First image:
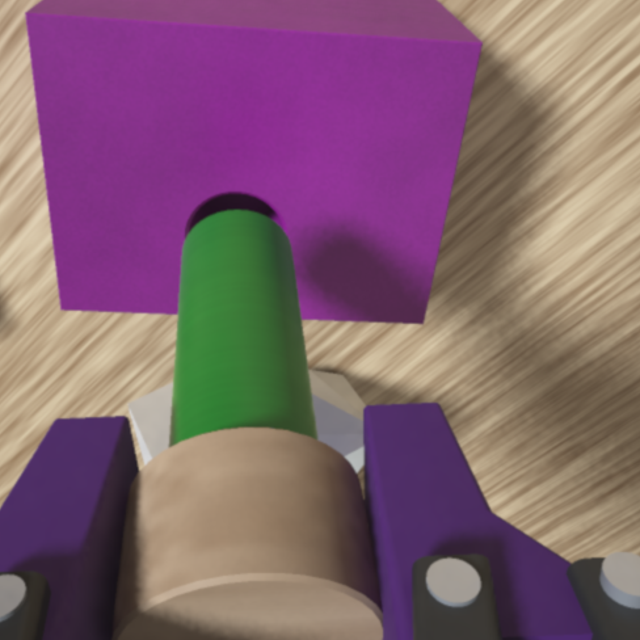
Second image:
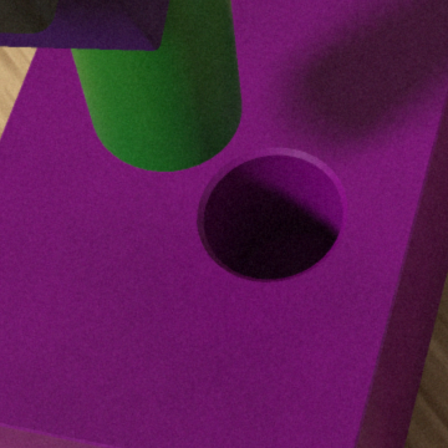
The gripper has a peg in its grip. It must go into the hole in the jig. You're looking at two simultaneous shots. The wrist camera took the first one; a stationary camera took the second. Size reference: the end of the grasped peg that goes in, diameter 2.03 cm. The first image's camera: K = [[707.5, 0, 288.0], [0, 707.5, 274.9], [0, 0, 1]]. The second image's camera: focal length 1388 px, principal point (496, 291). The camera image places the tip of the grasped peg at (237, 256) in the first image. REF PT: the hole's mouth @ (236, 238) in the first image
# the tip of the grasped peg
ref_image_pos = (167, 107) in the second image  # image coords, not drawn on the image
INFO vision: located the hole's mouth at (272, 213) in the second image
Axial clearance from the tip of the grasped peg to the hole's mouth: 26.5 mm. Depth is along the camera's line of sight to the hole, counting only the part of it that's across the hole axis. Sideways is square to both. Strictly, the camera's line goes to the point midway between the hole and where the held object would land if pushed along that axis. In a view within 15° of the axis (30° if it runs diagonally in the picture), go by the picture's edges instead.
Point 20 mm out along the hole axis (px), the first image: (233, 286)
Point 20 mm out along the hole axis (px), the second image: (250, 149)
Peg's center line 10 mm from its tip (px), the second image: (159, 66)
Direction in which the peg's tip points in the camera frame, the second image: [-0.11, 0.43, 0.90]
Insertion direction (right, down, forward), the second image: [0.00, 0.40, 0.92]
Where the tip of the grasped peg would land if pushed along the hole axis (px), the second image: (205, 197)
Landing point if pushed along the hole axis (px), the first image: (240, 194)
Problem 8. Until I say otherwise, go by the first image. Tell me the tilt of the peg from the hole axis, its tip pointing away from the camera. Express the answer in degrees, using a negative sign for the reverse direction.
-6
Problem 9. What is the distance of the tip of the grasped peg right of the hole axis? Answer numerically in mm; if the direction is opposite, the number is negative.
0.4
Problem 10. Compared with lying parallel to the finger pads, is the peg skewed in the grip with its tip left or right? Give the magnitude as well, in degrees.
Left, 4 deg
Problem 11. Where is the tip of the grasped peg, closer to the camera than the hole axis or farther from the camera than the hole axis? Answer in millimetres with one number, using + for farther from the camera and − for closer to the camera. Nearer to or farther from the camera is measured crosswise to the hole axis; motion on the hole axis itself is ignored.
-10.9
